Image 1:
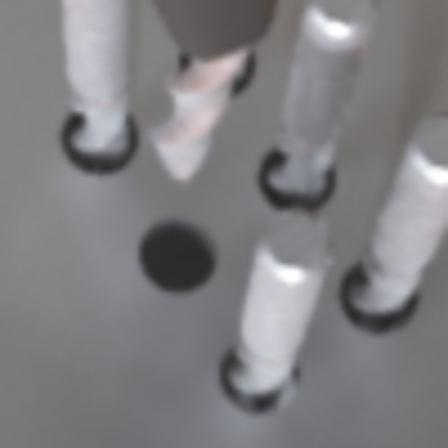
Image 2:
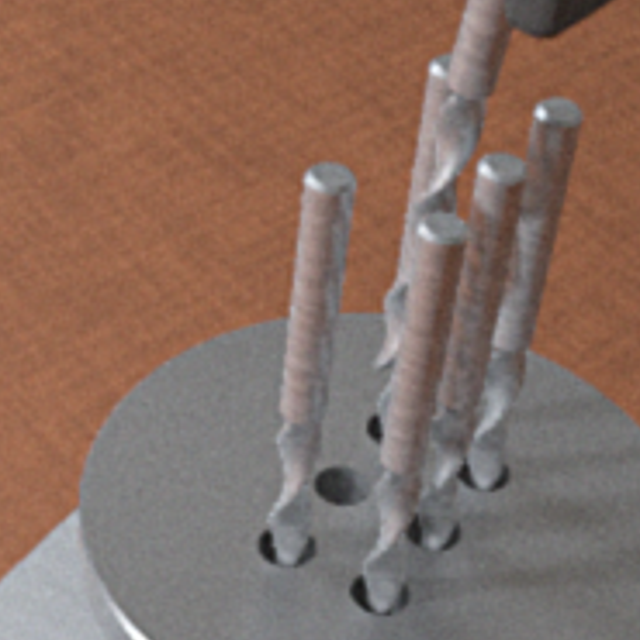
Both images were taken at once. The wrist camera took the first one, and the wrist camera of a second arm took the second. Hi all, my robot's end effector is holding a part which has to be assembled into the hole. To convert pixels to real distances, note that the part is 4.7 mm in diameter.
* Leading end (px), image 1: [173, 153]
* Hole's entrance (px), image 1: [178, 254]
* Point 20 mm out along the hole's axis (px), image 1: [184, 197]
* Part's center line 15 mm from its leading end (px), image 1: [197, 91]
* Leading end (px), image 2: [390, 358]
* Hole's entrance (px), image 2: [342, 486]
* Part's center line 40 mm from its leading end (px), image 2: [479, 52]
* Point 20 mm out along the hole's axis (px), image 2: [361, 351]
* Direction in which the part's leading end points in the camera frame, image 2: [-0.21, 0.61, 0.77]
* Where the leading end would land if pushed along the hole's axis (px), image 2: [372, 473]
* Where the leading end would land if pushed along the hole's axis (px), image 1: [169, 204]
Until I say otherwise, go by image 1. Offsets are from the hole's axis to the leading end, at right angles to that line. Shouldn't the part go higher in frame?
No
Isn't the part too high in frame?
Yes
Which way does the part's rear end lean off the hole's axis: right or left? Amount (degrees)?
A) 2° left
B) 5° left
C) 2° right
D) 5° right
D
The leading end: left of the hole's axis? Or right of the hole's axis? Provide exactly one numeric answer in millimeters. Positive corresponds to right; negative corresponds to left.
-1
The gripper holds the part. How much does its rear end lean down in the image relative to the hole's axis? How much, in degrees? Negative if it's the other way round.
-3
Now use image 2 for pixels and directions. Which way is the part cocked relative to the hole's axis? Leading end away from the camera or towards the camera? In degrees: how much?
Away, 3°
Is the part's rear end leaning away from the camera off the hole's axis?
No
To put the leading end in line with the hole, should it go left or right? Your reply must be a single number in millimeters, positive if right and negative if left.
-3
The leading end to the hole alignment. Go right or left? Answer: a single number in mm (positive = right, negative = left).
-3
